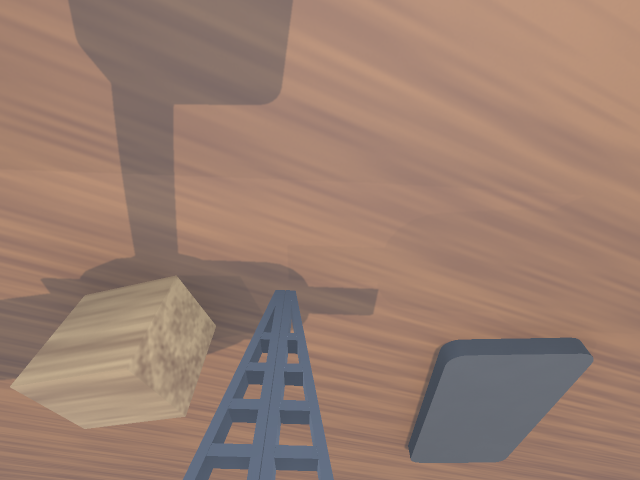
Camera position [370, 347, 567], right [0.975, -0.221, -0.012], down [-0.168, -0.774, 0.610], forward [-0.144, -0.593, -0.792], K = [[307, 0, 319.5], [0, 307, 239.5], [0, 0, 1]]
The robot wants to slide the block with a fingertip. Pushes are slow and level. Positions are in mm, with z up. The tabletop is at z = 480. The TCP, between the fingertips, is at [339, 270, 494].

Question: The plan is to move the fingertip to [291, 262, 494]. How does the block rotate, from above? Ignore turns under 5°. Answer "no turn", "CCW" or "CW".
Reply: no turn
